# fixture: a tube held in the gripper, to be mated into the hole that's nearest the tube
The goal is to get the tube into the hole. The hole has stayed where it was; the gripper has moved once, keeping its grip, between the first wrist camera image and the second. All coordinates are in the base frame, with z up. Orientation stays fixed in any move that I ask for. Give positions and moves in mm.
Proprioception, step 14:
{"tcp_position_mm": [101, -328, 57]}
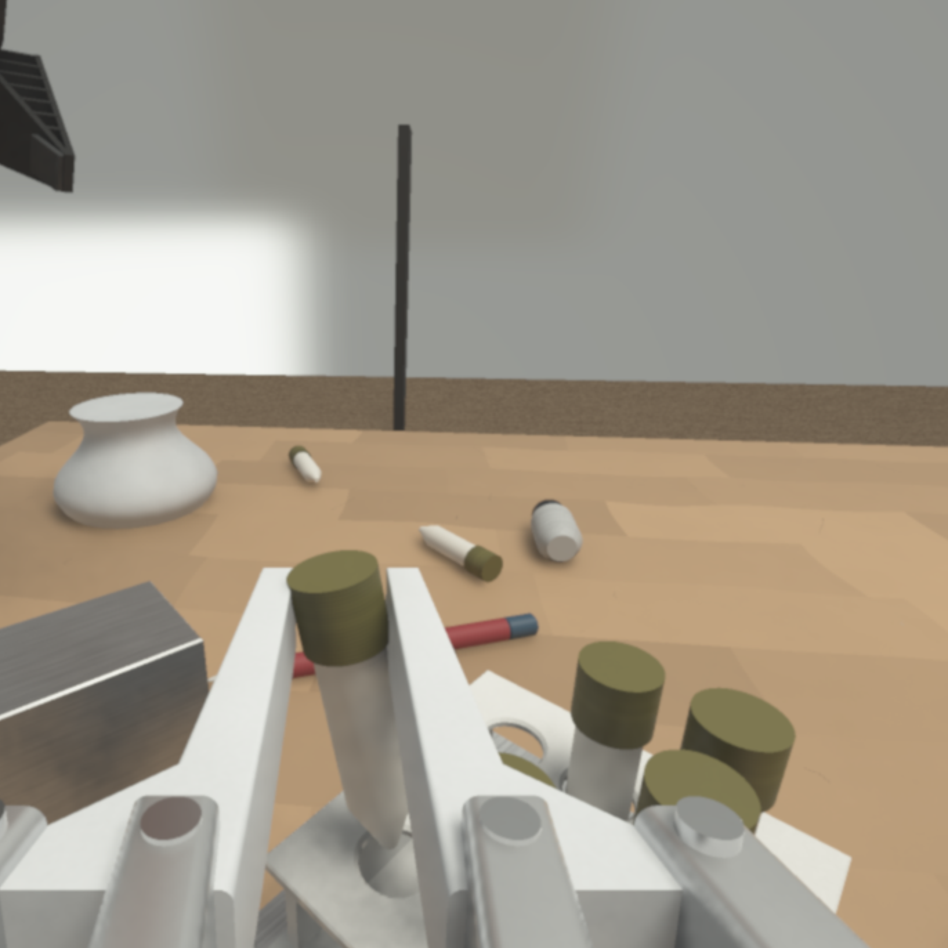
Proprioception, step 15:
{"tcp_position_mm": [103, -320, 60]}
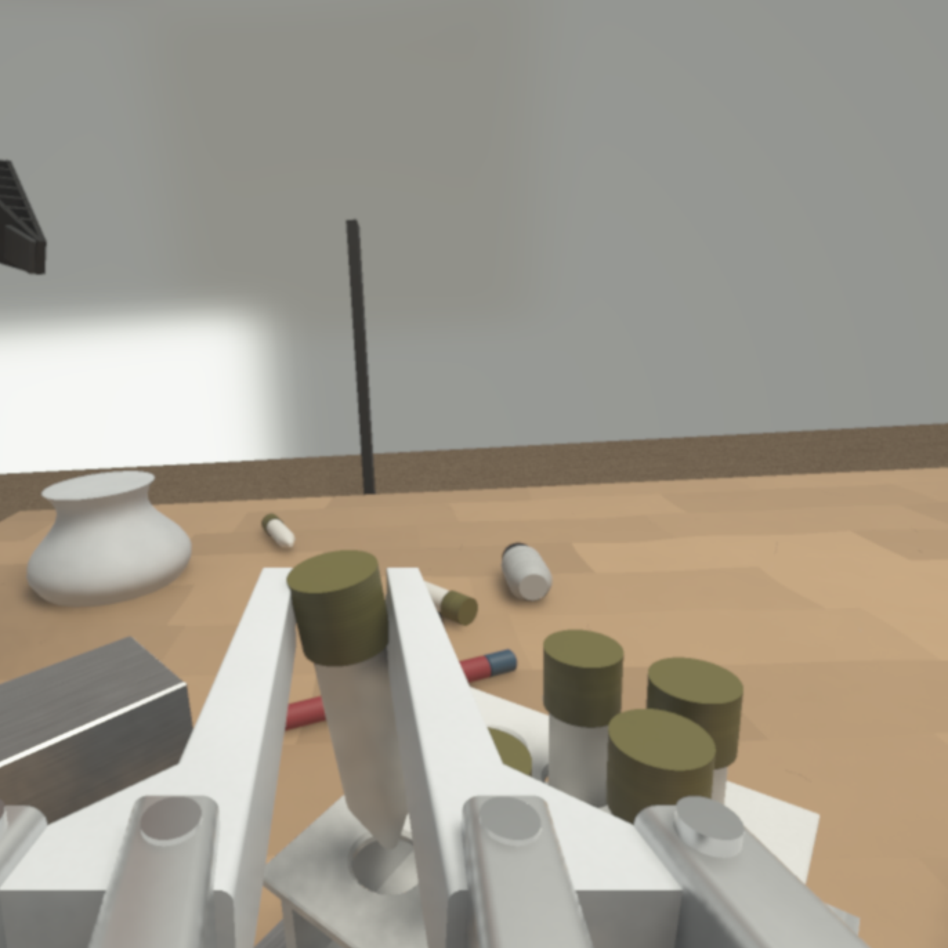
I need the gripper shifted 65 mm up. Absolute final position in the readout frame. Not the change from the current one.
[103, -320, 125]
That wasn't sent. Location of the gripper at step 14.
[101, -328, 57]
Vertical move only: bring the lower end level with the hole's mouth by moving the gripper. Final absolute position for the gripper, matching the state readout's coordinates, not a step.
[103, -320, 57]
